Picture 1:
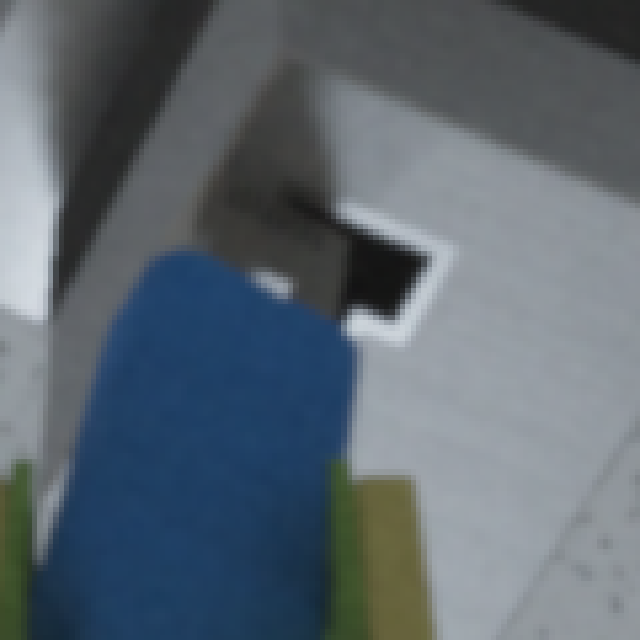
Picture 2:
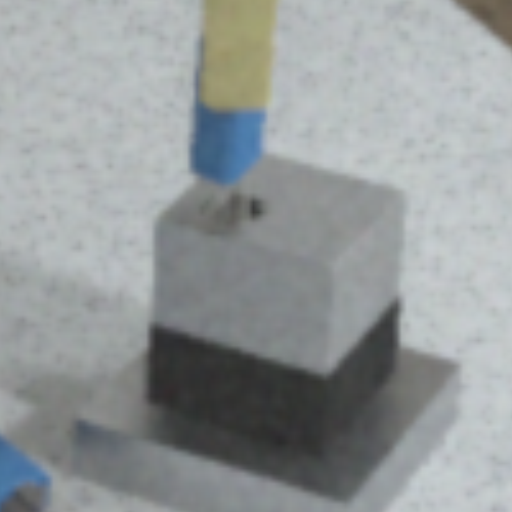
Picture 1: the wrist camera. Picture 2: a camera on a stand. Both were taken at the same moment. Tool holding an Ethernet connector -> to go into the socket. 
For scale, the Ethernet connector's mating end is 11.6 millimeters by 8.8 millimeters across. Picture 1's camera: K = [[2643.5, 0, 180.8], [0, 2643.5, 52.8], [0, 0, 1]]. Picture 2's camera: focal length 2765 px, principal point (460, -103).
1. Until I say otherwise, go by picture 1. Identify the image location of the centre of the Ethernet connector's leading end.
(257, 233)
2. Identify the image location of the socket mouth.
(344, 262)
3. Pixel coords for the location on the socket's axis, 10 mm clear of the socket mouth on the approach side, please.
(352, 332)
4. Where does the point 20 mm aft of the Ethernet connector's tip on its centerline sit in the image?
(225, 386)
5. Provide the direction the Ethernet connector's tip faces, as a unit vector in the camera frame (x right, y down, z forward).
[0.13, -0.45, 0.89]
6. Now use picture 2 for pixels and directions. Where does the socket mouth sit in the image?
(236, 208)
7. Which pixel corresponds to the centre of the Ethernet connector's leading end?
(221, 218)
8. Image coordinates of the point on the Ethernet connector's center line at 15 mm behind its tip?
(225, 162)
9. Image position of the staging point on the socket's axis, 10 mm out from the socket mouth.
(238, 168)
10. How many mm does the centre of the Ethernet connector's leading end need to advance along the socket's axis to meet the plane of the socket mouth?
1.2 mm
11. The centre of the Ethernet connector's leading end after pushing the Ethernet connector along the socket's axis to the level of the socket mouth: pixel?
(221, 222)
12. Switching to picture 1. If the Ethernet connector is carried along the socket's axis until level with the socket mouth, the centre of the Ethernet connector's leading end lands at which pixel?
(256, 226)
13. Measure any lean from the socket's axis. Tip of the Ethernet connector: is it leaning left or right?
Right.
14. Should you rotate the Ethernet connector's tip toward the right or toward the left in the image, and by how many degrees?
Toward the left, 8°
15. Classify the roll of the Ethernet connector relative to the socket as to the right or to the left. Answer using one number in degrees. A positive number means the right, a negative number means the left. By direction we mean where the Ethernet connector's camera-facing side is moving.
3
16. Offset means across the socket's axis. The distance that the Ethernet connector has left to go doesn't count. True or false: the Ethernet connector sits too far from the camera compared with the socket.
False
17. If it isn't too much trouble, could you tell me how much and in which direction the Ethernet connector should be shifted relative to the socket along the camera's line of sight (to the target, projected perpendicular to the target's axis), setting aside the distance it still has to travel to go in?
3.6 mm away from the camera
